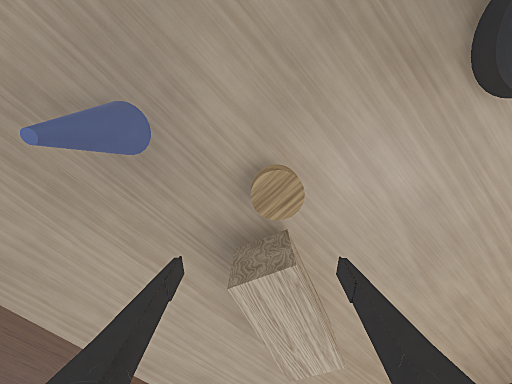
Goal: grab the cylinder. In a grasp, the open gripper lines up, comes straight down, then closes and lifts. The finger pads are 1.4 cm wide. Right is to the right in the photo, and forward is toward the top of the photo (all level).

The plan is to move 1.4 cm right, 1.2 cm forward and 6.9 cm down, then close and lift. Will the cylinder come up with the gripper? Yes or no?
Yes

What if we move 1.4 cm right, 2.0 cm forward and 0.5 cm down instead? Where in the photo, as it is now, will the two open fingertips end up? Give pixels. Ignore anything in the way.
(203, 235) and (361, 235)

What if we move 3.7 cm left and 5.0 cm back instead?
(142, 317) and (277, 318)
